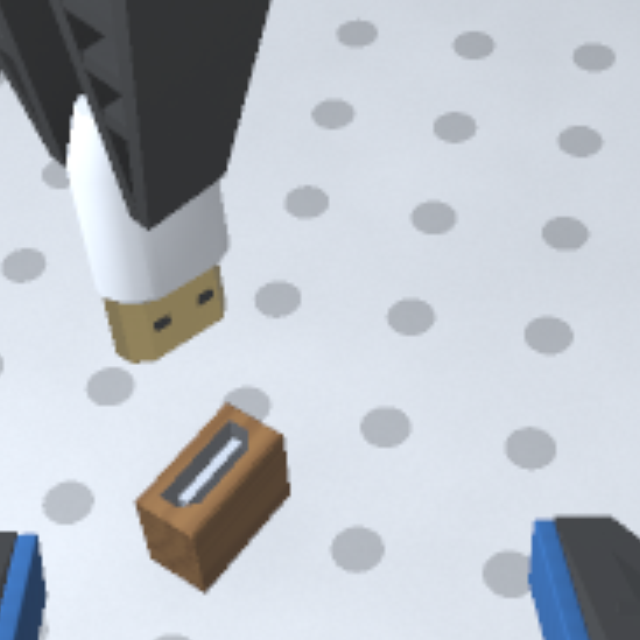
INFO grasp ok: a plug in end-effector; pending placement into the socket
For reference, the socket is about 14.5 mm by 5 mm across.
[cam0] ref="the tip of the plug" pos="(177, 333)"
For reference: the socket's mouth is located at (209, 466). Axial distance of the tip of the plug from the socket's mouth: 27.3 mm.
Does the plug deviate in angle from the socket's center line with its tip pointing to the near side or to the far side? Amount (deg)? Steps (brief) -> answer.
Tip at (177, 333)
10 mm back along its center line: (162, 259)
If it were straight, that would be at (165, 274)
The difference has a component of 17.4 px to the far side
At about 6.93 px/mm, that's 17.4 / 6.93 = 2.5 mm
Its back end leans asin(2.5 / 10) = 14° that way, so its tip points to the near side
So: 14° to the near side

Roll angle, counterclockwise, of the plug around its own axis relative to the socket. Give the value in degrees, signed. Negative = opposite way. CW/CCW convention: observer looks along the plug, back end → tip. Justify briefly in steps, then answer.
Across its tip, its midline runs from (129, 363) to (223, 304)
Matched to the socket, that would run from (135, 367) to (217, 301)
So it's rolled about 9° clockwise
So: -9

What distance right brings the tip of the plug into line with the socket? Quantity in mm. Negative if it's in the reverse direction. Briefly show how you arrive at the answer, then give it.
Tip at (177, 333), socket at (209, 466)
Gap along the axis ≈ 27.3 mm
Pushed straight in, it lands at (204, 468)
Its miss has a component of 5.5 px left
Scale that way ≈ 7.81 px/mm
Offset = 5.5 / 7.81 = 0.7 mm
So: 0.7

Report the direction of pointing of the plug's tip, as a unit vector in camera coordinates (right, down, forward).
[0.11, 0.74, 0.66]

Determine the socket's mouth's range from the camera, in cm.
18.6 cm

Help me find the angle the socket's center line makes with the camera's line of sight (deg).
35

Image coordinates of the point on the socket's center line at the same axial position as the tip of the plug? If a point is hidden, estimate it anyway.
(183, 331)
